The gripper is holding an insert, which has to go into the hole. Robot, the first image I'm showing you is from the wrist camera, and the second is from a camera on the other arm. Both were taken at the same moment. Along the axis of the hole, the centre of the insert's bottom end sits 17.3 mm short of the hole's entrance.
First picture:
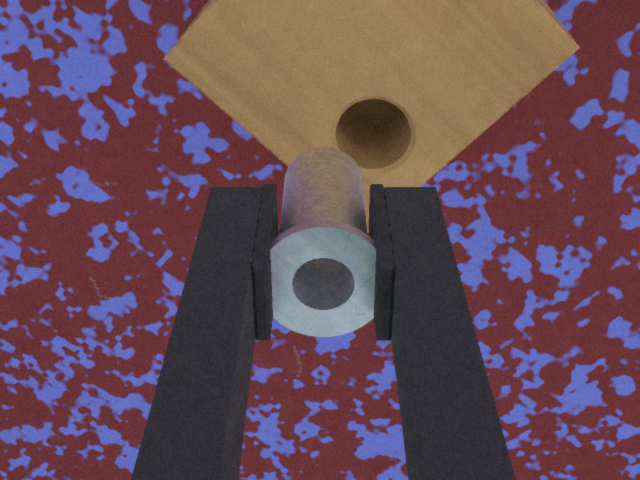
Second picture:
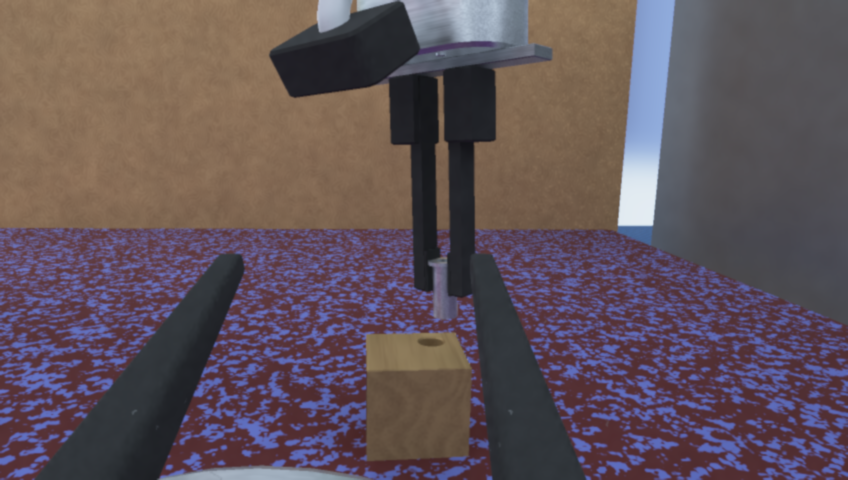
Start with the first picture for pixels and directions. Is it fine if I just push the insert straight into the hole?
Not yet. Swing the insert's tail end 3° left, pivoting on its leading end. Move the insert 8.6 mm right and 2.3 mm towards the camera. Then guide it straight in.

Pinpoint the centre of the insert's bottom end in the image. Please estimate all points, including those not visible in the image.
[323, 182]

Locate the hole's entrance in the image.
[373, 136]

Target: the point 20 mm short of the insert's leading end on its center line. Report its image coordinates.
[323, 239]

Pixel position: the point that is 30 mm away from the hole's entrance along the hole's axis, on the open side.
[371, 208]

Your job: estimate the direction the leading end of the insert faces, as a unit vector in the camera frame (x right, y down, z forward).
[0.00, -0.50, 0.86]

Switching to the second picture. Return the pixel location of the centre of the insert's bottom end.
[445, 316]

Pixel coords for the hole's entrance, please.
[431, 341]

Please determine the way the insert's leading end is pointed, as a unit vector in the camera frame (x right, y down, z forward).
[0.02, 0.99, 0.15]

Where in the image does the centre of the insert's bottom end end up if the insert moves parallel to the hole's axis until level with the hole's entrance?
[444, 344]

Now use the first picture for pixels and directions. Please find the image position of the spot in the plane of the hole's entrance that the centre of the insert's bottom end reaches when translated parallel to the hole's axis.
[328, 144]

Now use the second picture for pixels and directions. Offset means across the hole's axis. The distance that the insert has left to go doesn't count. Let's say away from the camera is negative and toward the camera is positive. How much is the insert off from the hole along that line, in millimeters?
+4.0 mm

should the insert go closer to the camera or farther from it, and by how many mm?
farther from the camera, 4.0 mm
